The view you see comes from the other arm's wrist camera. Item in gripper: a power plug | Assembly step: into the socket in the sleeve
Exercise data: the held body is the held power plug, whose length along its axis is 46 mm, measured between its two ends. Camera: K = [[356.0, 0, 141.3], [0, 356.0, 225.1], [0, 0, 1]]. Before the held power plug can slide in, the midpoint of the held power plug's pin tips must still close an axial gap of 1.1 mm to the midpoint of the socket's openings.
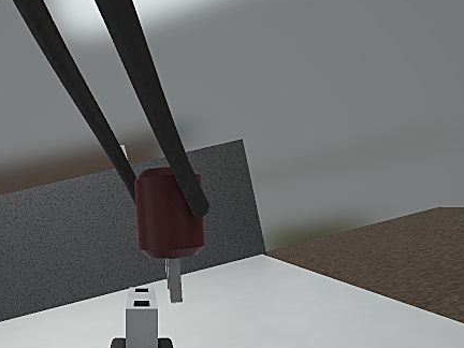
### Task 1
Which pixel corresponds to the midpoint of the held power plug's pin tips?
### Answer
(174, 294)

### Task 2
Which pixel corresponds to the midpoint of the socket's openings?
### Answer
(141, 296)

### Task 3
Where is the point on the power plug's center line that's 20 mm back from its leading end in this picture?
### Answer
(170, 241)

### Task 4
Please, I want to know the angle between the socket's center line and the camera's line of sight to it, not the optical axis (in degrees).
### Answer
77.0

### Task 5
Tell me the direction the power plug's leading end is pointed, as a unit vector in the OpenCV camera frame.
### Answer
[0.07, 1.00, 0.03]

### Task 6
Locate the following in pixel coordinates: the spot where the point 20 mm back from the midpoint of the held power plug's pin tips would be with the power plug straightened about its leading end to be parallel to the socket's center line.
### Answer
(174, 241)

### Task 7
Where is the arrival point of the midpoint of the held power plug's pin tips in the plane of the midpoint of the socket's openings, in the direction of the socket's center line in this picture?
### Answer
(174, 297)

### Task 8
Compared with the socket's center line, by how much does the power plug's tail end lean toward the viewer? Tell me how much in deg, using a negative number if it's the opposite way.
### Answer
+0.2

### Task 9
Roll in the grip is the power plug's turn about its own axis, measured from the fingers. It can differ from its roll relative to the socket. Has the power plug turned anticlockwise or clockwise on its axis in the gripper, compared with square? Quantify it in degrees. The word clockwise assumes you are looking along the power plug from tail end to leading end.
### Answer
26.2 degrees clockwise

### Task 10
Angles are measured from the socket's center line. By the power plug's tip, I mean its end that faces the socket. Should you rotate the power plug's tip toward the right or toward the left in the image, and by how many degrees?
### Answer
Toward the left, 4.0°

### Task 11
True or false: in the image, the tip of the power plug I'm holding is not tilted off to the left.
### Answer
True

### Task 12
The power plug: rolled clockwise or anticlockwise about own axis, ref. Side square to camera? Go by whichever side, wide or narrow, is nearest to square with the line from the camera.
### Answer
Anticlockwise

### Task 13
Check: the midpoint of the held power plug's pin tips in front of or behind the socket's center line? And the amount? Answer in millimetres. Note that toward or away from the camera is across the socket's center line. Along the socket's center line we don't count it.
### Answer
0.4 mm in front

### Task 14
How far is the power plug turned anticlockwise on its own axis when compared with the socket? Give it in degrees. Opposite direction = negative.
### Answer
-1.6
